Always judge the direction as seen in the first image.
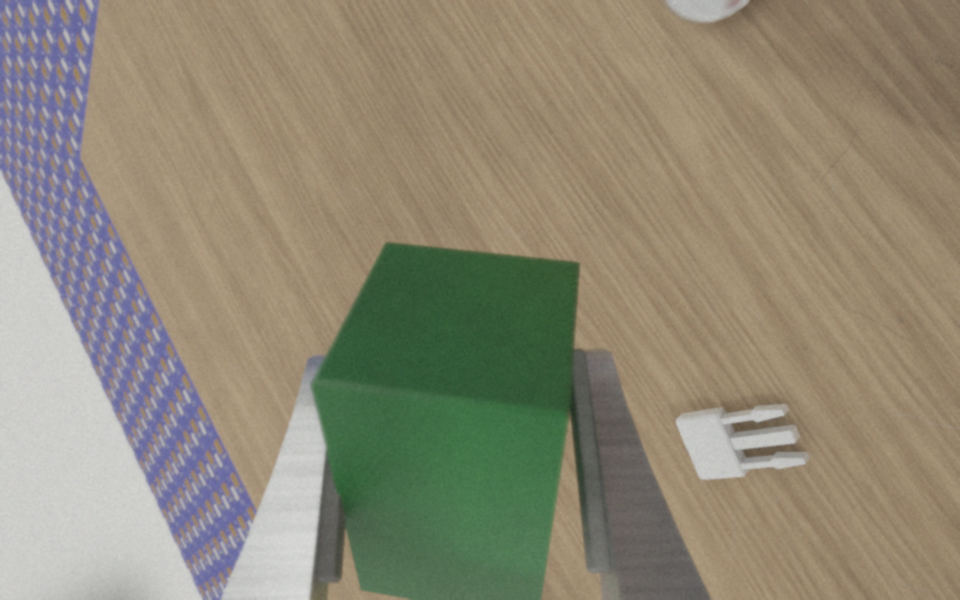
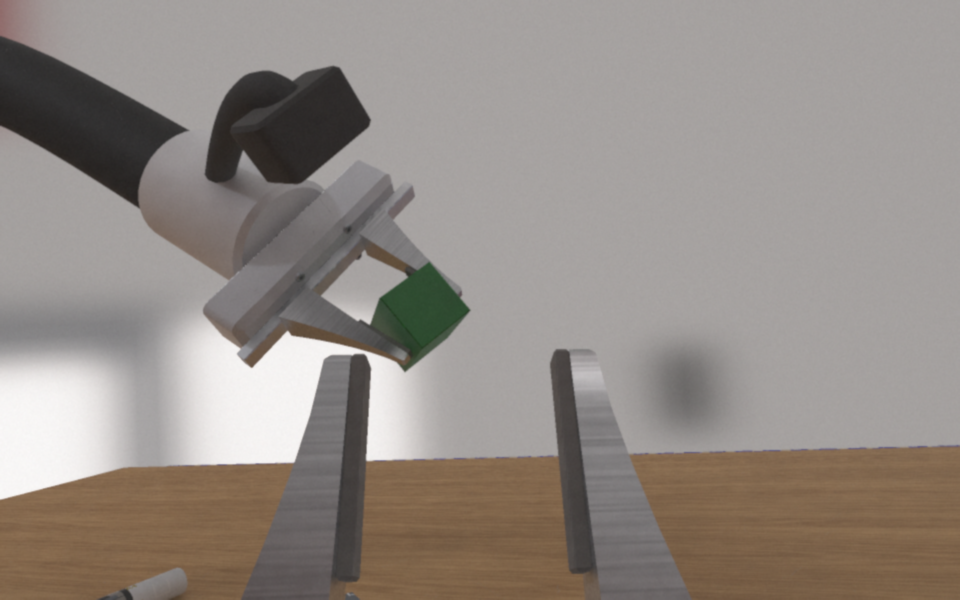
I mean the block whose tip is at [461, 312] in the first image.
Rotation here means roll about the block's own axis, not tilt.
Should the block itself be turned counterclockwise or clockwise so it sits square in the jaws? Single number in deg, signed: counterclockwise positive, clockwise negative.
+12

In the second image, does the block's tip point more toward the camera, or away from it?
Toward

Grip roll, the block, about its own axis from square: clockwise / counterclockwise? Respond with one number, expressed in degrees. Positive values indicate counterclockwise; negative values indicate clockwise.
-12
